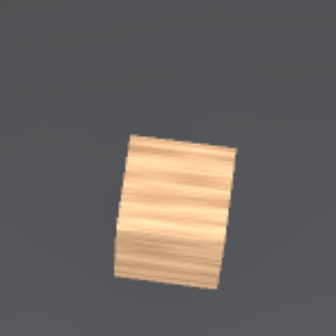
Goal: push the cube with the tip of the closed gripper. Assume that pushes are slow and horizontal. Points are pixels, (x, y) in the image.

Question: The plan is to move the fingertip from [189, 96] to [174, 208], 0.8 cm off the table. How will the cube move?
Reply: It slides along with almost no turn.
